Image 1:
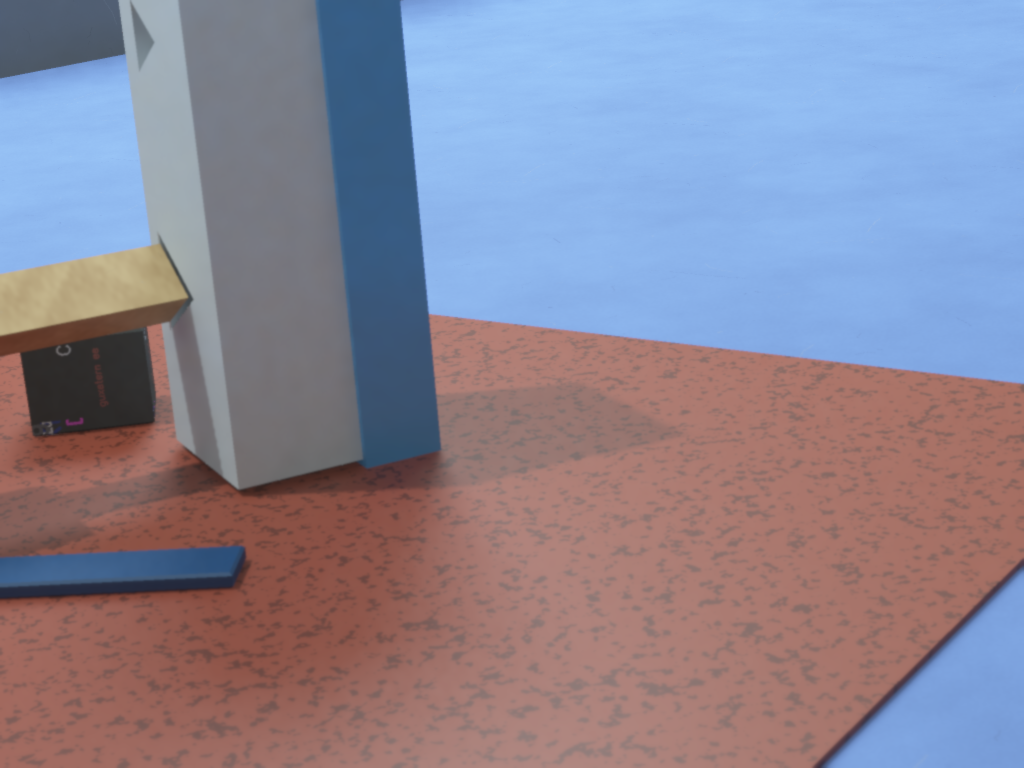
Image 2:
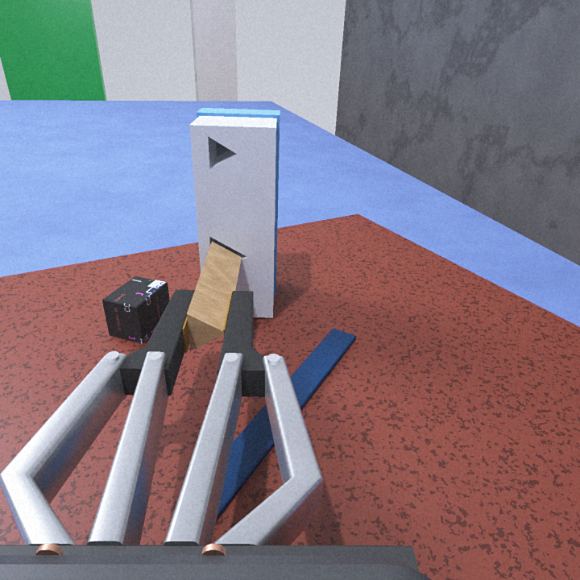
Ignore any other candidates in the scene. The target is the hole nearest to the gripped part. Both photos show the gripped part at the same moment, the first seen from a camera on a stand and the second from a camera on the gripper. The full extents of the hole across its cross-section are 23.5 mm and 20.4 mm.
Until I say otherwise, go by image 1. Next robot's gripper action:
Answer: It's lined up and straight, so slide it straight in.
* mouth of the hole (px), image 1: (173, 286)
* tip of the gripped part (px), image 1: (172, 287)
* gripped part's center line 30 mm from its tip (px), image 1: (46, 312)
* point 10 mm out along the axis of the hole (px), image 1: (132, 295)
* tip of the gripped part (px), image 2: (222, 256)
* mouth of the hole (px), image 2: (222, 256)
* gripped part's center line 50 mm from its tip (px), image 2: (210, 301)
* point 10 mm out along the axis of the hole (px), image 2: (220, 264)
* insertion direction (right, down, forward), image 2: [-0.02, -0.49, 0.87]
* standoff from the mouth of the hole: 0.1 mm
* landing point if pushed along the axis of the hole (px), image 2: (222, 256)
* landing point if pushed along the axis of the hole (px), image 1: (173, 287)
